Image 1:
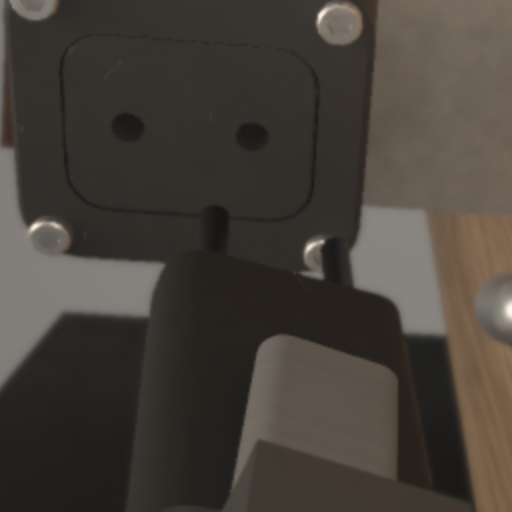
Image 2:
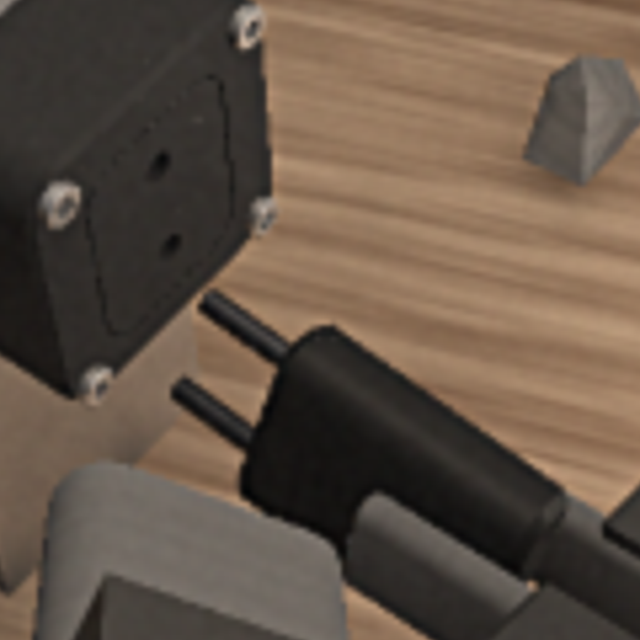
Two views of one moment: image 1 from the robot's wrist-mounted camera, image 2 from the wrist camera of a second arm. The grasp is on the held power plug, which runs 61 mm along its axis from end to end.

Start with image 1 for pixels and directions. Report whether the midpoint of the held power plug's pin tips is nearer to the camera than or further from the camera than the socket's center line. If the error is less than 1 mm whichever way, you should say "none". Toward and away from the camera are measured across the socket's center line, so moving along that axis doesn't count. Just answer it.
Further

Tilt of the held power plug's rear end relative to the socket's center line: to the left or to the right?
Right

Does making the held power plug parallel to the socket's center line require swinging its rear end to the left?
Yes

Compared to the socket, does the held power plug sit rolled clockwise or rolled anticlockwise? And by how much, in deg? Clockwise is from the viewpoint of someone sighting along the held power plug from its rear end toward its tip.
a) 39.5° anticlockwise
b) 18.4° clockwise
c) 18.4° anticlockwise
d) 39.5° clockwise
b
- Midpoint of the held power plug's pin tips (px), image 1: (275, 231)
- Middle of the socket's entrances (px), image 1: (190, 132)
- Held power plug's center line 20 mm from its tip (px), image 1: (279, 318)
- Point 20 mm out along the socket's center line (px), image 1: (164, 203)
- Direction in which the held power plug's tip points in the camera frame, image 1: [-0.16, -0.46, 0.87]
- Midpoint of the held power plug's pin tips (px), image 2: (190, 343)
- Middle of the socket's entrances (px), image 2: (164, 209)
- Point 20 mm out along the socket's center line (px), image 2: (268, 271)
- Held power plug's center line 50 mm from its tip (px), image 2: (456, 537)
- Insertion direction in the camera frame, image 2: [-0.79, -0.46, 0.41]
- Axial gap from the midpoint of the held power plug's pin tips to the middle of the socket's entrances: 11.3 mm
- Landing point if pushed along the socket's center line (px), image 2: (133, 308)
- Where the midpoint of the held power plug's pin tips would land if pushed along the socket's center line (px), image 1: (283, 190)

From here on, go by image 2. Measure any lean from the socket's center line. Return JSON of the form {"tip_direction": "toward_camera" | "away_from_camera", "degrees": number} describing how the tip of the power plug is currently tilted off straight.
{"tip_direction": "toward_camera", "degrees": 6.4}

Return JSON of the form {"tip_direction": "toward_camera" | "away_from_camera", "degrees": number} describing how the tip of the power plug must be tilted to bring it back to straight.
{"tip_direction": "away_from_camera", "degrees": 6.4}
